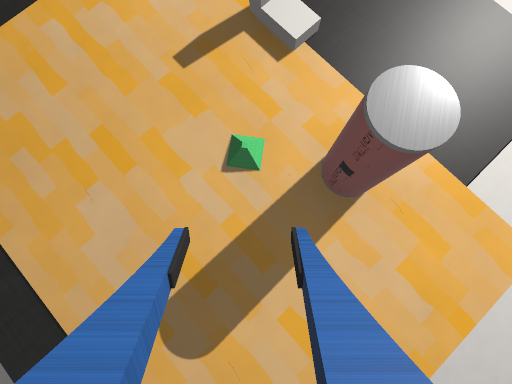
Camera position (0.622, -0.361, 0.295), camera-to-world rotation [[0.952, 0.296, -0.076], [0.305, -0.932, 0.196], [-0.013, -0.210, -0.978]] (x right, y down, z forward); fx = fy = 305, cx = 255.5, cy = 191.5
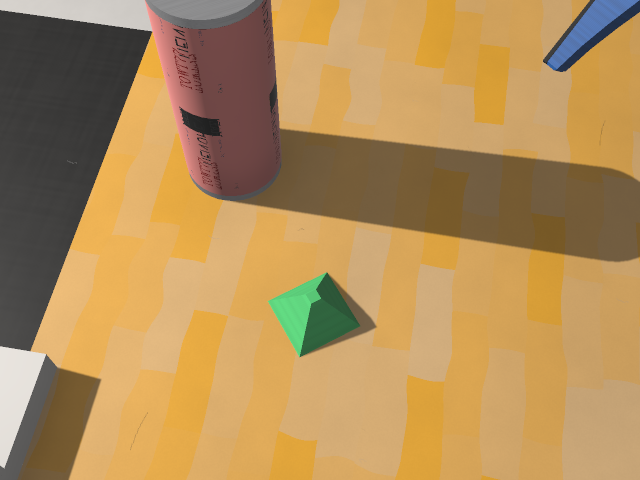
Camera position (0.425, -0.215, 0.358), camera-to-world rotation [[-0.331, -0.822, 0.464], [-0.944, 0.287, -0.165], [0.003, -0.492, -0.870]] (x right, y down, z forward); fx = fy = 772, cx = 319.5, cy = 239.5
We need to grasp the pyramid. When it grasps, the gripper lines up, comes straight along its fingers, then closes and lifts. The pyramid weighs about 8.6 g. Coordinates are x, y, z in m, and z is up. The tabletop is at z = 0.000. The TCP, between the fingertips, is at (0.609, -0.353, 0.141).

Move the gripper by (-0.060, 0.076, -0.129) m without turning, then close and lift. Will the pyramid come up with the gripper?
No

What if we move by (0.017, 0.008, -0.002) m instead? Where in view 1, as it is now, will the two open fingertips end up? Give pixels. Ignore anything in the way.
(227, 229) and (327, 228)

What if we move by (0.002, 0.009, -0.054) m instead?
(214, 227) and (289, 227)

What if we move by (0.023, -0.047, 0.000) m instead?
(200, 346) and (310, 346)

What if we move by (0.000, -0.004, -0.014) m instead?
(192, 242) and (286, 242)
